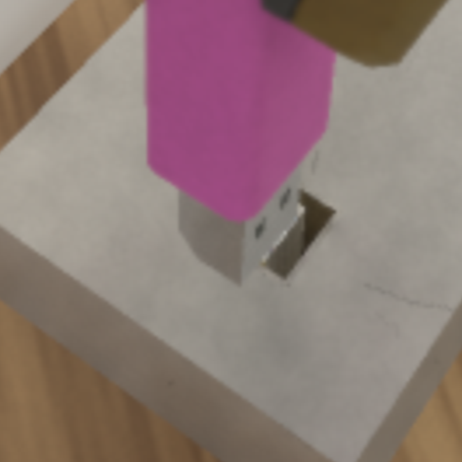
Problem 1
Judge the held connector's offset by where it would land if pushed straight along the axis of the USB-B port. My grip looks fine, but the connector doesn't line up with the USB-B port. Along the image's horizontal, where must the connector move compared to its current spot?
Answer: To the right of it.
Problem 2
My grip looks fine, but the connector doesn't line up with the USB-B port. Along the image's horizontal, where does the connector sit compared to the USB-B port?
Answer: To the left of it.
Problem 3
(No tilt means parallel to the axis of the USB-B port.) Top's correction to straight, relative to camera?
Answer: 4° toward the camera.
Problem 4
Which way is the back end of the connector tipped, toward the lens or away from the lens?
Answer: Away from the lens
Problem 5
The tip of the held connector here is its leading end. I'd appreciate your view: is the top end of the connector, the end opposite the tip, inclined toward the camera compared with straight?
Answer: No
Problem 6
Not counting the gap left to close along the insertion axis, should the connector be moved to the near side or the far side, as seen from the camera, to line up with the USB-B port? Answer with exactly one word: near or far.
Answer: far
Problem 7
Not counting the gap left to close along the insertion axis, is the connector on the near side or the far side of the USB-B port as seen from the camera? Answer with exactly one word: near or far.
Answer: near
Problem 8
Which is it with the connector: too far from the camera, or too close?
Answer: Too close to the camera, 6.5 mm.
